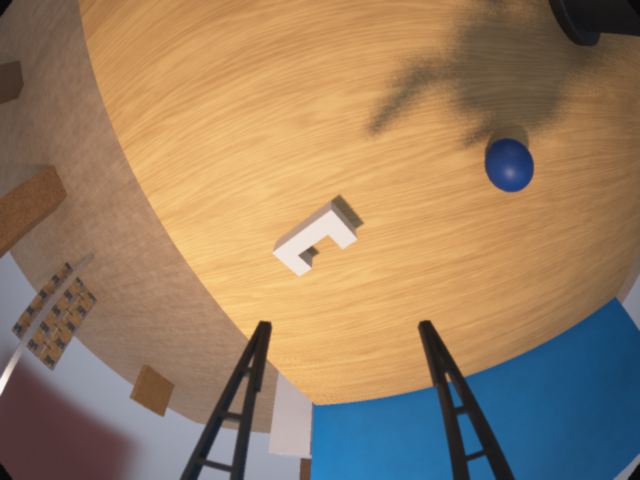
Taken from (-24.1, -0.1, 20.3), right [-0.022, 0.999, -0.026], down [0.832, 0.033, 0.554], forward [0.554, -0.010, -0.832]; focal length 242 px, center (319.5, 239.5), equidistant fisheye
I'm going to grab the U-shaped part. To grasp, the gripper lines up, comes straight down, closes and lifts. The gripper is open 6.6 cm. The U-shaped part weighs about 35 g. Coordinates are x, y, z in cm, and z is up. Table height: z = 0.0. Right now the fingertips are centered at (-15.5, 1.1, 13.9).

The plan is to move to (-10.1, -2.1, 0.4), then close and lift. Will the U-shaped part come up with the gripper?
Yes.

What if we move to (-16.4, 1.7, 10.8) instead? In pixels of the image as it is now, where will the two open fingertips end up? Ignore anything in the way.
(292, 263) and (418, 264)

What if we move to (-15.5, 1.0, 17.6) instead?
(254, 400) and (435, 396)

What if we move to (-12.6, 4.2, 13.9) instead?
(338, 358) and (451, 349)
